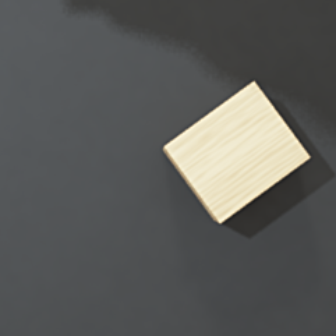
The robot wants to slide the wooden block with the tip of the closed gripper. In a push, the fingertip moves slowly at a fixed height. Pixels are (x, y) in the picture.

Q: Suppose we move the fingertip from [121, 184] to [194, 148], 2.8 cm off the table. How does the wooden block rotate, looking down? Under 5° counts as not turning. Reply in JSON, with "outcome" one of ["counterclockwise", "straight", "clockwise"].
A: {"outcome": "clockwise"}
